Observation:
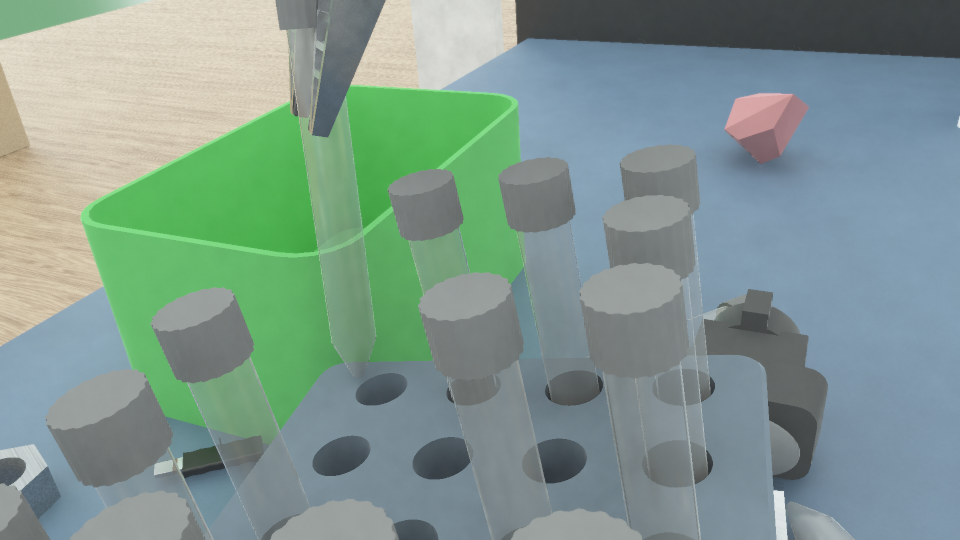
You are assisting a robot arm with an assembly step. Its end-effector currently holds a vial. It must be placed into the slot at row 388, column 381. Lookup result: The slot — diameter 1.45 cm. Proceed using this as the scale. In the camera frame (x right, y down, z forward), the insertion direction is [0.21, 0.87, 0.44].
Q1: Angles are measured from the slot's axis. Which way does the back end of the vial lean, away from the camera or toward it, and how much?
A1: Away from the camera, 6 degrees.

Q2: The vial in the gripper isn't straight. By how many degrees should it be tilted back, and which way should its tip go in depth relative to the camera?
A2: 6°, tip away from the camera

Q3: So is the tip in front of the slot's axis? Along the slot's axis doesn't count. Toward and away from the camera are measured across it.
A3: no

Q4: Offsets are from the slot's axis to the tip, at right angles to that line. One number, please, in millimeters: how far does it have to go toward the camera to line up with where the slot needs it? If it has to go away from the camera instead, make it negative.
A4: +10 mm

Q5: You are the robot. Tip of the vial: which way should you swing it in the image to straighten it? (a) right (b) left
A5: a

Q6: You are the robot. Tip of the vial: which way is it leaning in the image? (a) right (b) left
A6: b
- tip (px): (359, 375)
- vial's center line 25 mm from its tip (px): (347, 291)
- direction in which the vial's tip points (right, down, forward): [0.08, 0.95, 0.31]
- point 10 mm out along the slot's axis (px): (371, 358)

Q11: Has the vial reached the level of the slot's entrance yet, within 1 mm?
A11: yes
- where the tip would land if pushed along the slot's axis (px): (359, 376)
